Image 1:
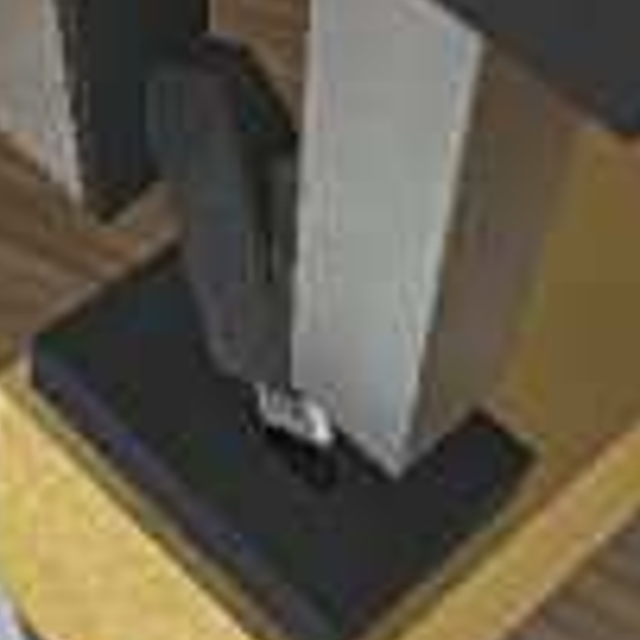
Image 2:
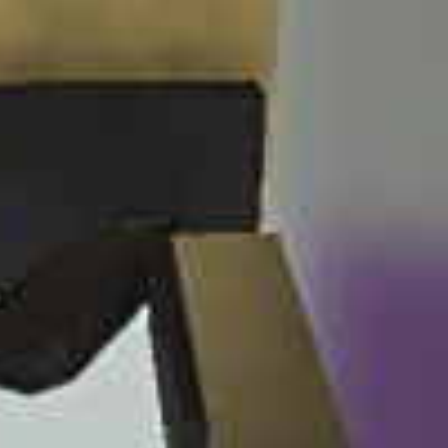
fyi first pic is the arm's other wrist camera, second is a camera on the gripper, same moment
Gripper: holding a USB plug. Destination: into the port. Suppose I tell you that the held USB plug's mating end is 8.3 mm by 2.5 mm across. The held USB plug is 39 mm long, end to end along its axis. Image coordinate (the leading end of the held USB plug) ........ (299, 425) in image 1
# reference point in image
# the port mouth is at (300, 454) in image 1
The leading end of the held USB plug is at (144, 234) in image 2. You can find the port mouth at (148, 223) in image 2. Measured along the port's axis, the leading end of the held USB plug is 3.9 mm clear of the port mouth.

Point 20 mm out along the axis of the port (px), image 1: (336, 332)
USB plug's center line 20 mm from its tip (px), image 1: (252, 248)
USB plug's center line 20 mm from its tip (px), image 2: (78, 295)
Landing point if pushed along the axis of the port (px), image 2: (141, 223)
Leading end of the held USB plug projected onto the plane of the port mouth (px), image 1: (293, 447)
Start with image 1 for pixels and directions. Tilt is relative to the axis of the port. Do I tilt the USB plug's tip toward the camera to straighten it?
No.
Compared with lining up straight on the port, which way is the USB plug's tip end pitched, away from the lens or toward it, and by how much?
Toward the lens, 14°
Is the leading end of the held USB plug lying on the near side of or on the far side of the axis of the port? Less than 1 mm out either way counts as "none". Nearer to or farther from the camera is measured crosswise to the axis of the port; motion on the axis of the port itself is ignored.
none
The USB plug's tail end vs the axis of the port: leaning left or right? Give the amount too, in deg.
24° left
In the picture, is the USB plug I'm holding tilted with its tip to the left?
No
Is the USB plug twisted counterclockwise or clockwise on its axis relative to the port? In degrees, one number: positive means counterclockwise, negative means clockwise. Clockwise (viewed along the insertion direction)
1
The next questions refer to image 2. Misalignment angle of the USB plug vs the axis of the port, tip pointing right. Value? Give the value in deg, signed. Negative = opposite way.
27
